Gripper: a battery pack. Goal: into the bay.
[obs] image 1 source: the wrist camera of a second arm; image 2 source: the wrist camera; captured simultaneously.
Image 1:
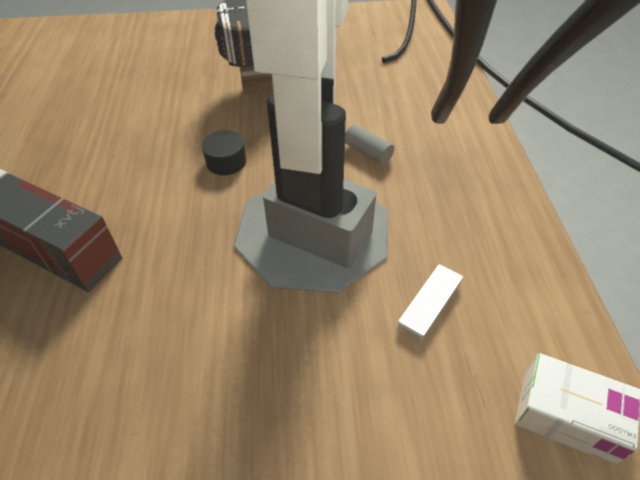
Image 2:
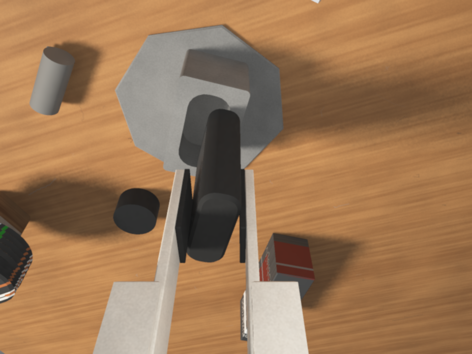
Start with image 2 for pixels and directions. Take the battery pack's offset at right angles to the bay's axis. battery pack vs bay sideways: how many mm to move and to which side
8 mm, left
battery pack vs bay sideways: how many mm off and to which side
8 mm, right
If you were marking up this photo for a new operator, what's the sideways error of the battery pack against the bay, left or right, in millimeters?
Right, 8 mm
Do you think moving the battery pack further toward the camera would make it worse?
No
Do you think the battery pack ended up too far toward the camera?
No
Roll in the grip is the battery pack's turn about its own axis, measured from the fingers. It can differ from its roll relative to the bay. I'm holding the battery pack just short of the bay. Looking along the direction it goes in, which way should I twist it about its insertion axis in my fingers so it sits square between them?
Counterclockwise
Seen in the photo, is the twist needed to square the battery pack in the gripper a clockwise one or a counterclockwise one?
It's a counterclockwise twist.
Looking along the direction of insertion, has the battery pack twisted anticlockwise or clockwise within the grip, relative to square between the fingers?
clockwise
